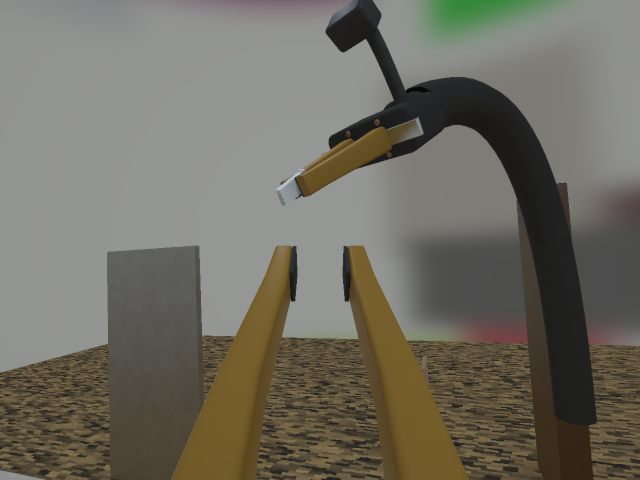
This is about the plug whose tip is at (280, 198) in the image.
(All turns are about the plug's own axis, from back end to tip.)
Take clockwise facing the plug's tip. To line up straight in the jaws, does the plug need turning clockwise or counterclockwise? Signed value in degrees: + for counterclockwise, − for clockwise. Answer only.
+11.7
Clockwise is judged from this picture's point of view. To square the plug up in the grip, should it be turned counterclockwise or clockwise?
Counterclockwise
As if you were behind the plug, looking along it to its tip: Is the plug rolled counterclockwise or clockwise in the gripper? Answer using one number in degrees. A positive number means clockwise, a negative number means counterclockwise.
-11.7
